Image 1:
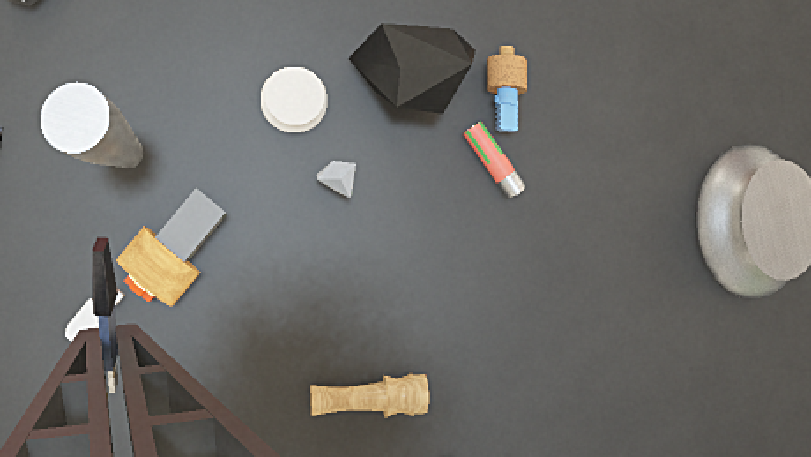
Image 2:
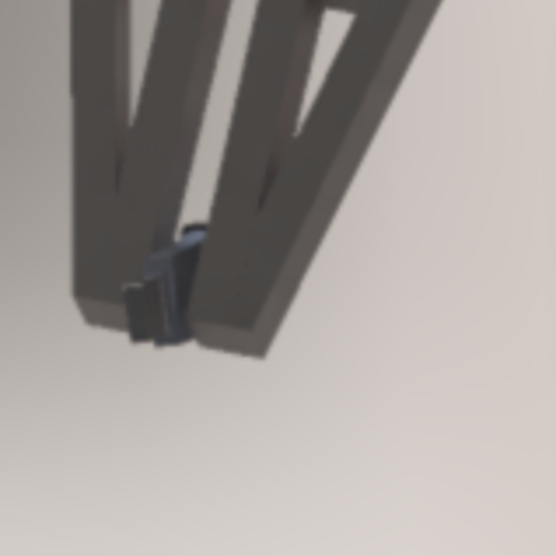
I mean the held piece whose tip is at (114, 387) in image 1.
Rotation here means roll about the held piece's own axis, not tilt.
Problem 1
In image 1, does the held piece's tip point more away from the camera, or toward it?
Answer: Away
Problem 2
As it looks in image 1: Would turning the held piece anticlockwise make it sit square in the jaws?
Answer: Yes
